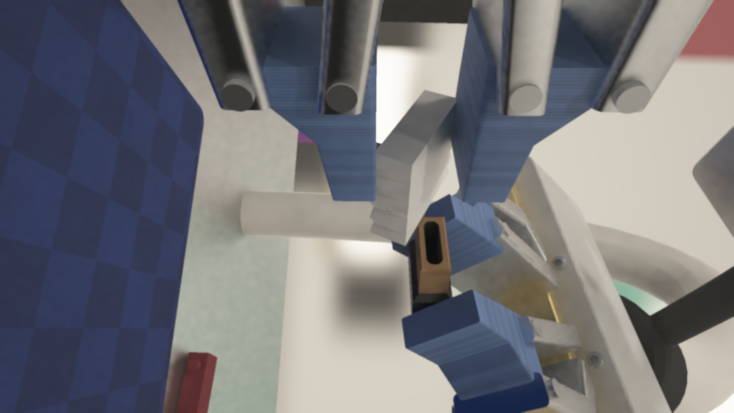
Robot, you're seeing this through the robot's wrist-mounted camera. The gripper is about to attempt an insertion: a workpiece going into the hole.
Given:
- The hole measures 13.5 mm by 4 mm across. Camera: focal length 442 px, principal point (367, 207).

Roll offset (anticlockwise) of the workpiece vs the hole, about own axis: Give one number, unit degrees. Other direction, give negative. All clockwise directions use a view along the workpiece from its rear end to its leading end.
-26

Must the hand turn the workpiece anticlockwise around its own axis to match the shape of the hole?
Yes
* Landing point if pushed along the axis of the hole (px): (408, 242)

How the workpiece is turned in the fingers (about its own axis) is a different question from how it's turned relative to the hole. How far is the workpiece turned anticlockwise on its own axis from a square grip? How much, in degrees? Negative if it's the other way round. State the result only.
-26
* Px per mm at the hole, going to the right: 4.1
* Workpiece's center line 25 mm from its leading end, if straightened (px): (413, 145)
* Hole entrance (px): (432, 242)

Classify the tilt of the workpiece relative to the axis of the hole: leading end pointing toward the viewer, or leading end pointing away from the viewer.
Toward

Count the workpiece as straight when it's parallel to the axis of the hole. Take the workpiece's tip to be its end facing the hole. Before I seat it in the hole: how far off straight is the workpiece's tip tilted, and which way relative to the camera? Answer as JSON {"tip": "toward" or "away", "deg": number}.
{"tip": "toward", "deg": 3}

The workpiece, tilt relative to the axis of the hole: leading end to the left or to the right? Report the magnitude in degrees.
Left, 2°

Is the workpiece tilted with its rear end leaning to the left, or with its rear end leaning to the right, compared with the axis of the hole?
Right
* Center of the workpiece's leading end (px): (409, 227)
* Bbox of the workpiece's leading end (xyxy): [393, 209, 424, 246]
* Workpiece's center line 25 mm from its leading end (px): (417, 142)

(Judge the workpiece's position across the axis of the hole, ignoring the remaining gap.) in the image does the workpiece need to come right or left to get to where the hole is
right
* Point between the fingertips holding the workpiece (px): (415, 164)
